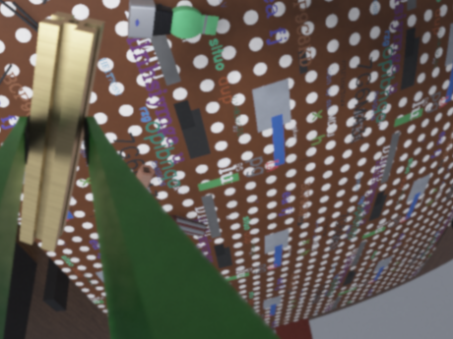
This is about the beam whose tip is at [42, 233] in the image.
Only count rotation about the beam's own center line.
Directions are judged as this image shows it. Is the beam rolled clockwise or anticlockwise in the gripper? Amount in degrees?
19 degrees clockwise
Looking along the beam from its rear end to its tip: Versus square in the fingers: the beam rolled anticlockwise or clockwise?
Clockwise
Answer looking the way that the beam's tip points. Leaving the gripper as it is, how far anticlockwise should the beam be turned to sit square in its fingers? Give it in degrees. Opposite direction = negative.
19
